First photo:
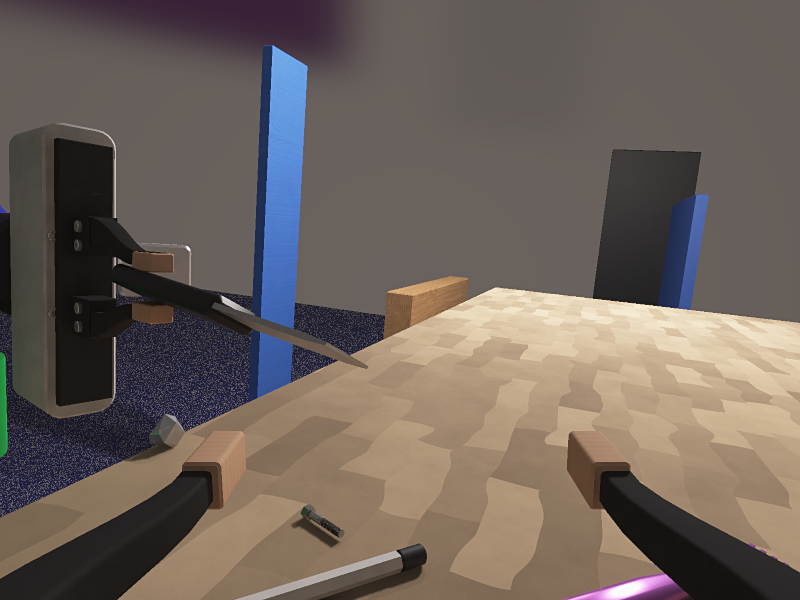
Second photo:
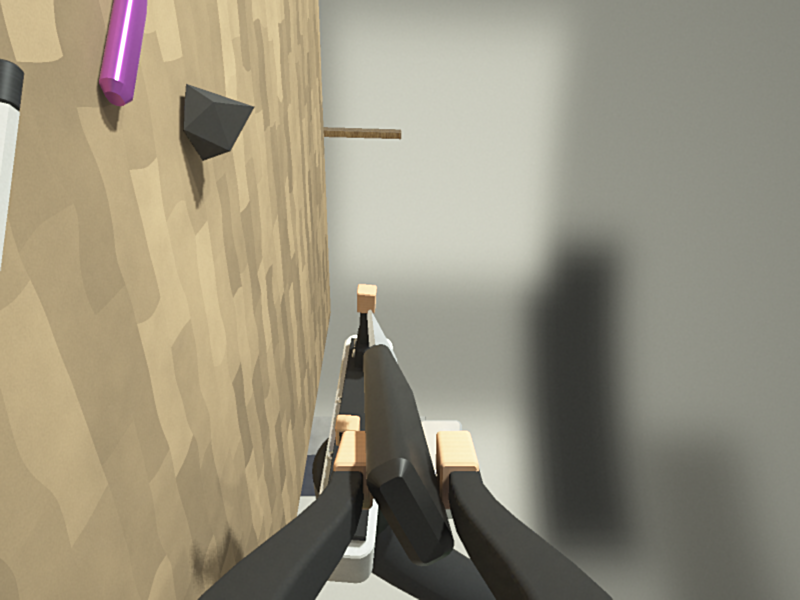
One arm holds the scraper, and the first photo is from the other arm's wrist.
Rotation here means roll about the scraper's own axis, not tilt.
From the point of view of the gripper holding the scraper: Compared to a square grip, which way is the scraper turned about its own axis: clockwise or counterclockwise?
counterclockwise
